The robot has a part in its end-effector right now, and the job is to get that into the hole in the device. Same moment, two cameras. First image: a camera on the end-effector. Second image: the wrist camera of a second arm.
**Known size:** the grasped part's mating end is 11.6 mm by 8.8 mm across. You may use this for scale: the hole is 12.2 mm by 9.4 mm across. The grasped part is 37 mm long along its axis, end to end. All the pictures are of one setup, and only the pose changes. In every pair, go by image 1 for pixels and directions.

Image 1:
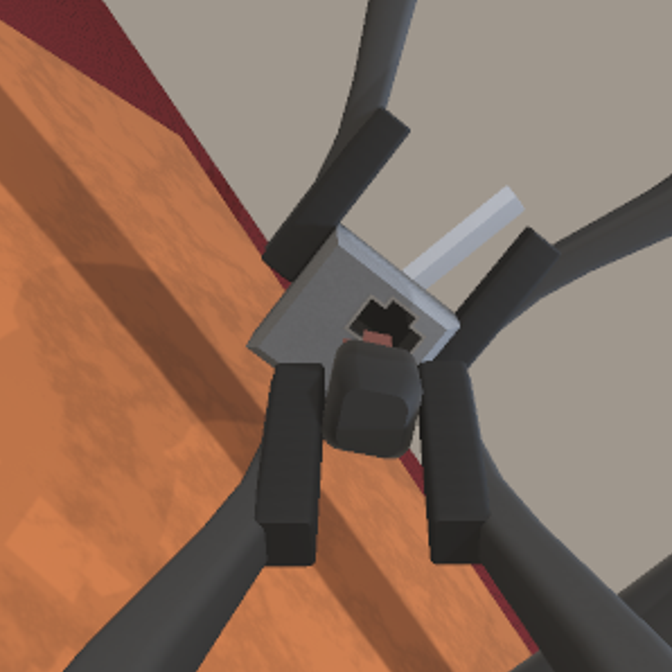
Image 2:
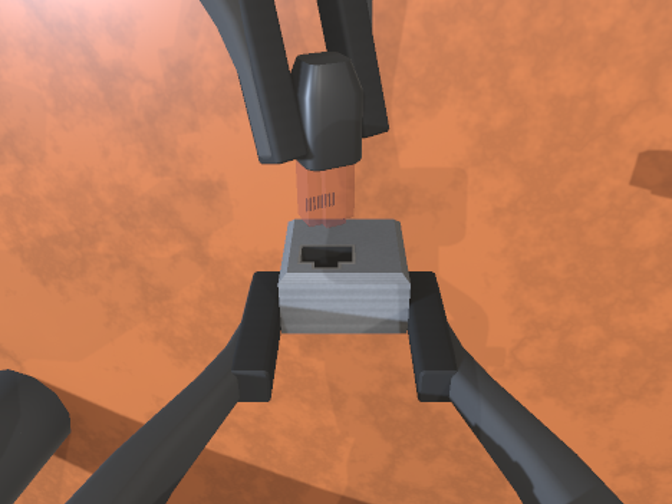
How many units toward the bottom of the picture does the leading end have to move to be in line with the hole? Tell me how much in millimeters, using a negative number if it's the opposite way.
-4
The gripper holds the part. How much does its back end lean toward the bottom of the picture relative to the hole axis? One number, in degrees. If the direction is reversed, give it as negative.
0
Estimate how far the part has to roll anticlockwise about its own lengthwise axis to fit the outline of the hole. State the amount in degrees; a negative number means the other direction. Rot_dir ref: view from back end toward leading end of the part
-26
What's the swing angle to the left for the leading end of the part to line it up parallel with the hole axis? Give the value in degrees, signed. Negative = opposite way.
0
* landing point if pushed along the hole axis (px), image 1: x=371, y=351

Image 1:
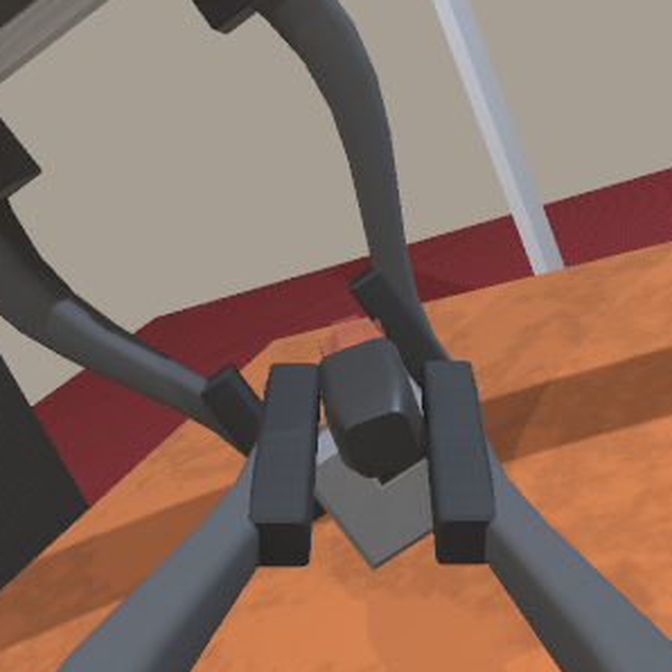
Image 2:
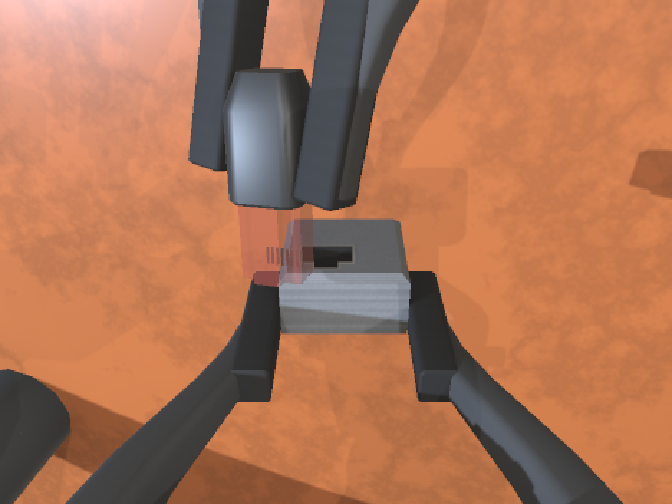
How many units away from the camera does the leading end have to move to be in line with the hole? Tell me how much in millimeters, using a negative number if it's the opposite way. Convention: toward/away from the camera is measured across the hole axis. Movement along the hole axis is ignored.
27
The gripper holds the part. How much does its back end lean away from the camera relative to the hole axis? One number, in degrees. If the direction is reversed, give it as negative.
9
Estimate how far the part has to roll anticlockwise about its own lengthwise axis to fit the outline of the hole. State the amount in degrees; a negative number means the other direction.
16
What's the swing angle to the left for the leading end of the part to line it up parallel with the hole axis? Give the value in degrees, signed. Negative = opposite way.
-5
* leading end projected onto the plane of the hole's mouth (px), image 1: x=353, y=328

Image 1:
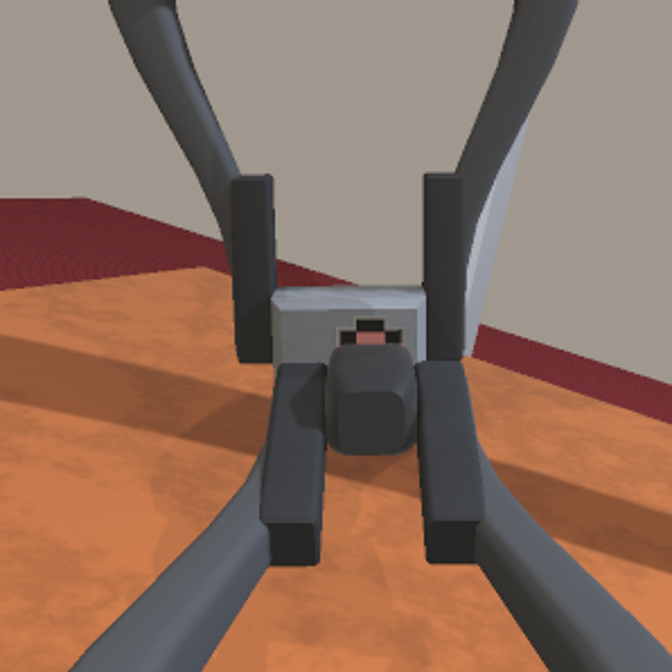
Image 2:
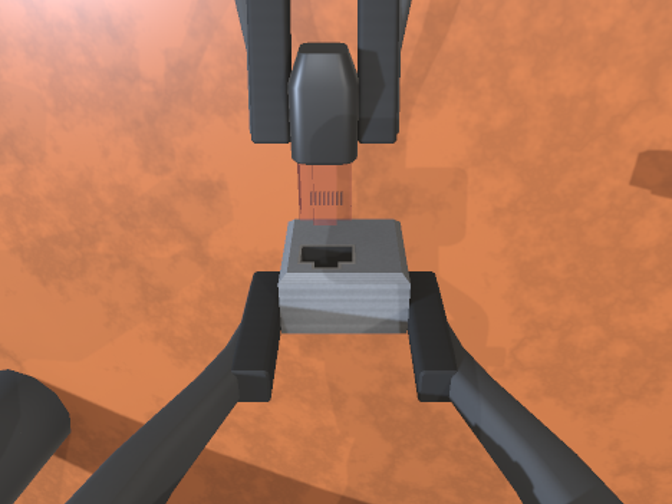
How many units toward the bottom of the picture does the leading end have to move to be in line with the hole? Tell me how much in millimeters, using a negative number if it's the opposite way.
0
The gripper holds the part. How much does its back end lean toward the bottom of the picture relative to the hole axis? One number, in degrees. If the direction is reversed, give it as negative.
0
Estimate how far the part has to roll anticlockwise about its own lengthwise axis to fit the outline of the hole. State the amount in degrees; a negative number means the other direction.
0
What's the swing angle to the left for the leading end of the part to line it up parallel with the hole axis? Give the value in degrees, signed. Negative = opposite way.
0
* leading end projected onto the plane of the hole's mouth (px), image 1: x=370, y=348

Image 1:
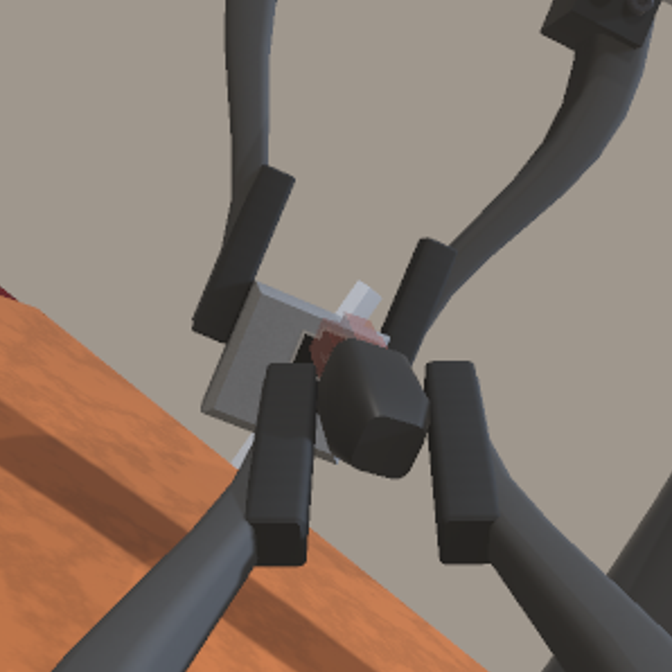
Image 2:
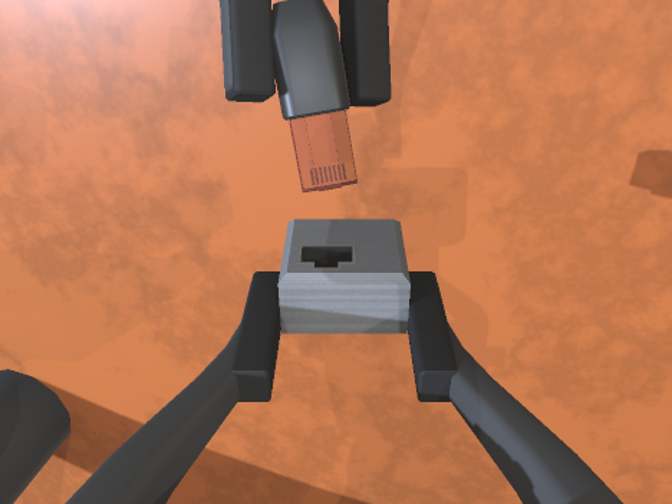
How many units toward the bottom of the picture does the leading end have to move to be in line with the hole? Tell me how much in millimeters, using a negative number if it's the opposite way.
5
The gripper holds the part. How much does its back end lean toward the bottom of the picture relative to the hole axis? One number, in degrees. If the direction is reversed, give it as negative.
21
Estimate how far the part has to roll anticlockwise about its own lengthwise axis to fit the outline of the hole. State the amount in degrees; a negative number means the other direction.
-3
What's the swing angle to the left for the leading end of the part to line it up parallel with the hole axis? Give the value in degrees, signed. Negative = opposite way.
-2
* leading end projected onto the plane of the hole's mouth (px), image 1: x=331, y=334

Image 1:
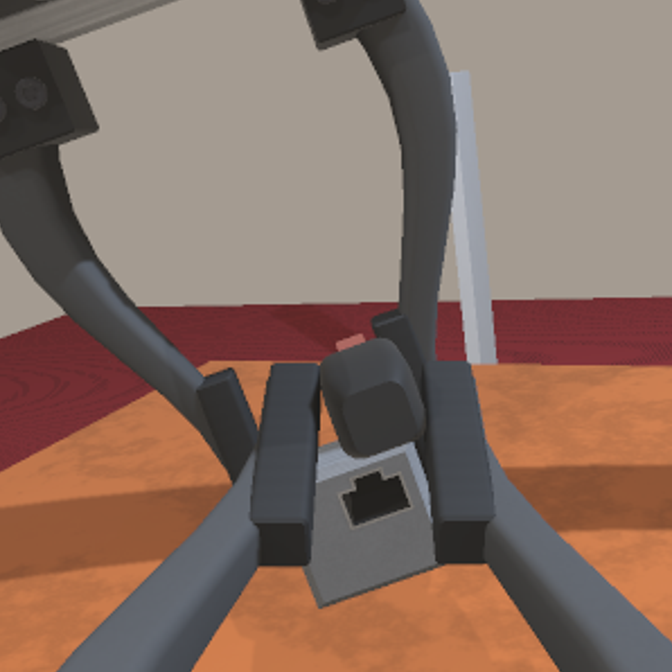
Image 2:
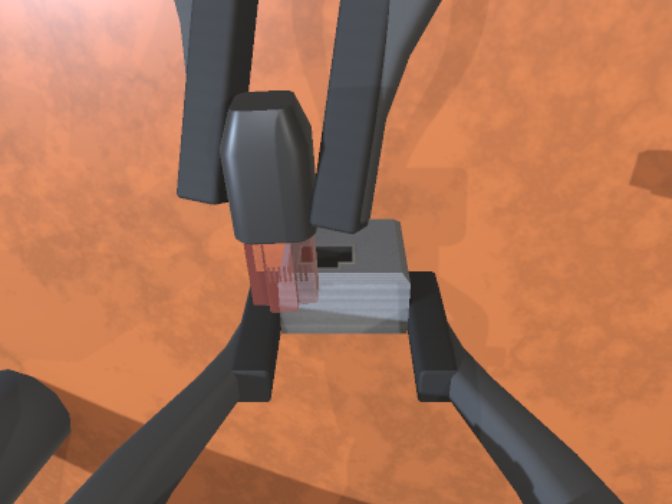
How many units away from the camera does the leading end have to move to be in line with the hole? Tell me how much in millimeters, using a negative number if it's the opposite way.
30
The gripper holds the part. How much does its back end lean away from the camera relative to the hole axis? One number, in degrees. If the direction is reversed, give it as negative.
-1
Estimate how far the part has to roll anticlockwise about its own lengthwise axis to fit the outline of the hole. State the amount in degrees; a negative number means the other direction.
0
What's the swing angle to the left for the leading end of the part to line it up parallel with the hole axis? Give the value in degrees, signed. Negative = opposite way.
-3
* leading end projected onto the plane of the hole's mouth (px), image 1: x=356, y=353

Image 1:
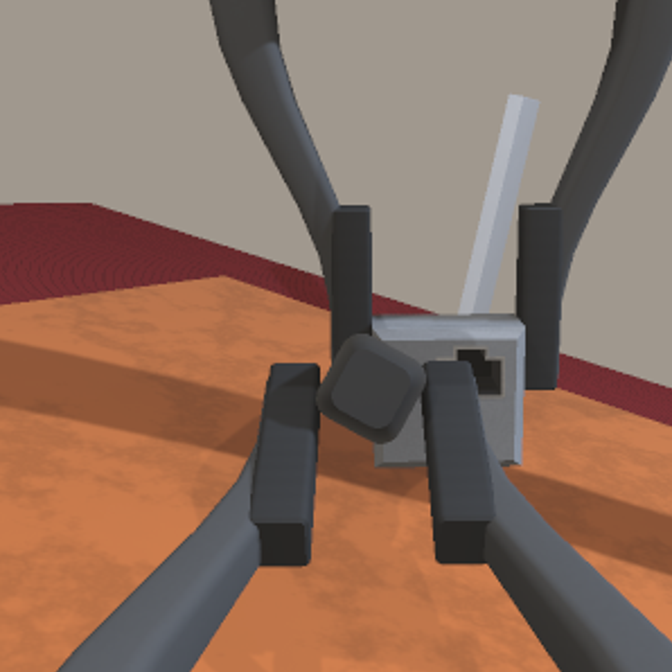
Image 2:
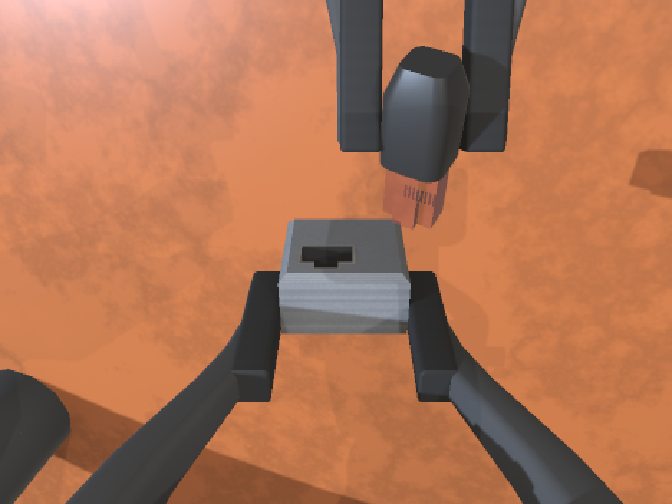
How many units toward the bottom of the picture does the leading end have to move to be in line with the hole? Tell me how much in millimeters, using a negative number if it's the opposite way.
2
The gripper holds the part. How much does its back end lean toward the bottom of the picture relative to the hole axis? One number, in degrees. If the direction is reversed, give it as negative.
-15
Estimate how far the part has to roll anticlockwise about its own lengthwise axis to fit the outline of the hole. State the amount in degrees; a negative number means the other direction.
29
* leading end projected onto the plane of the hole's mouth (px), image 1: x=371, y=370
